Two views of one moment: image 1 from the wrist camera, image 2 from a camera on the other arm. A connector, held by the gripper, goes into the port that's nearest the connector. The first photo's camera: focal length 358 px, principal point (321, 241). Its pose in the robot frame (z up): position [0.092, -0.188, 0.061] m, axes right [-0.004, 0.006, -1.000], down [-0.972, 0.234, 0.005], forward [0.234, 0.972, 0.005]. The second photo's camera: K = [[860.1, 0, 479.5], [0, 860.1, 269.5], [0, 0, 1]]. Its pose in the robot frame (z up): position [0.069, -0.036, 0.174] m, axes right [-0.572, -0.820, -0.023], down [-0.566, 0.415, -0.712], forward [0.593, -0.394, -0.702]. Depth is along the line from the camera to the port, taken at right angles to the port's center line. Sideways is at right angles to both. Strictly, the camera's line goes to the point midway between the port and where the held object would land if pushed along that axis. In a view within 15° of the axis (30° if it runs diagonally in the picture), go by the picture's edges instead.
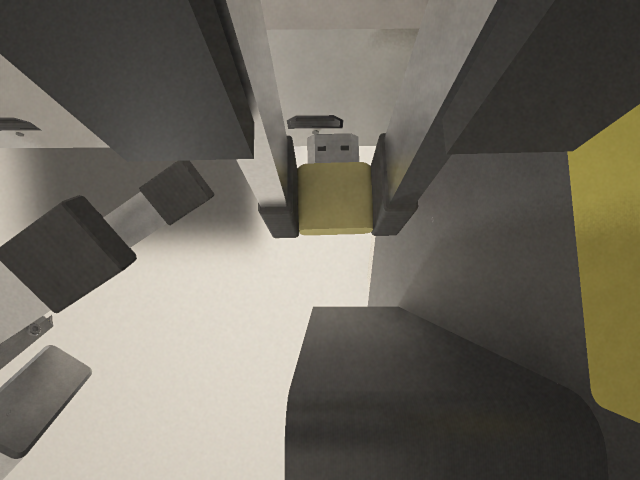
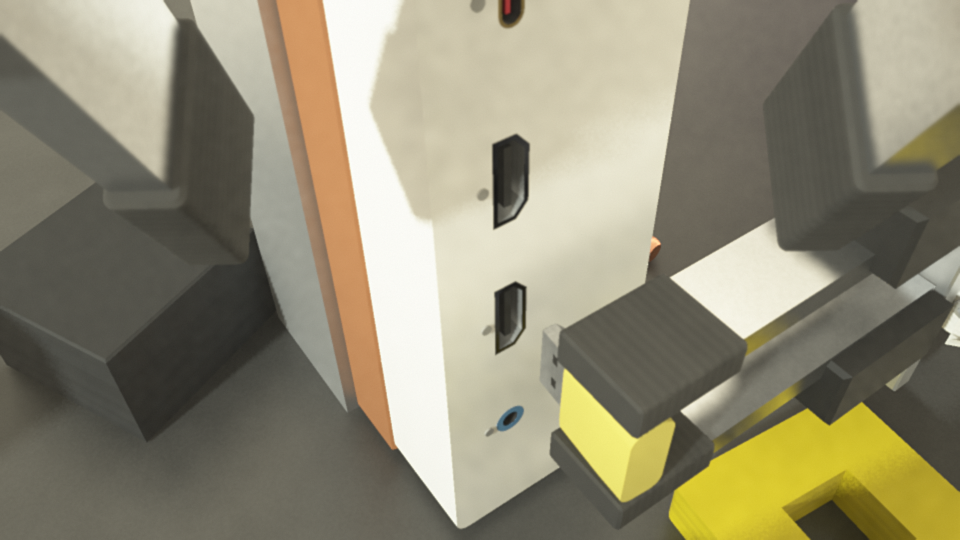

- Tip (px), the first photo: (332, 137)
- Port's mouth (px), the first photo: (315, 122)
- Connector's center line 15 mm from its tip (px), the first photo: (334, 189)
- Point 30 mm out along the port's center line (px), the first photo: (315, 221)
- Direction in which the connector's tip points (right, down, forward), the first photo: [-0.03, -0.99, 0.17]
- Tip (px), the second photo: (551, 349)
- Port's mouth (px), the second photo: (510, 316)
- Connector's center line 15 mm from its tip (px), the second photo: (602, 411)
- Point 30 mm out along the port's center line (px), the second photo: (627, 434)
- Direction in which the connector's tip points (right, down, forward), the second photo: [-0.51, -0.61, 0.60]
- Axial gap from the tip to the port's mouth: 7 mm
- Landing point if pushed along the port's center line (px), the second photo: (526, 325)
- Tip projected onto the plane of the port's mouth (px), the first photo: (332, 114)

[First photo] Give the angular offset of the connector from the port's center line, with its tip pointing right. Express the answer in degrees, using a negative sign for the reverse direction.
-1

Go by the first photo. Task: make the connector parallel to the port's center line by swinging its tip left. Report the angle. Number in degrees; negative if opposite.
-1

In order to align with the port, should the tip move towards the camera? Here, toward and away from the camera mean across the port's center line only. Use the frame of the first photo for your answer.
No

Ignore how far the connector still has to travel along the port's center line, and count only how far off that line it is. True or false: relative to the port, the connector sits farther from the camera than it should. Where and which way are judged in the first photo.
False

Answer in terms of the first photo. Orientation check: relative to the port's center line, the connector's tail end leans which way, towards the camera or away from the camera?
Away

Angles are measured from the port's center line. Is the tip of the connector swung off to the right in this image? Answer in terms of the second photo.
Yes.

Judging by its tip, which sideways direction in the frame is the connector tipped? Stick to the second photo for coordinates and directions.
Right
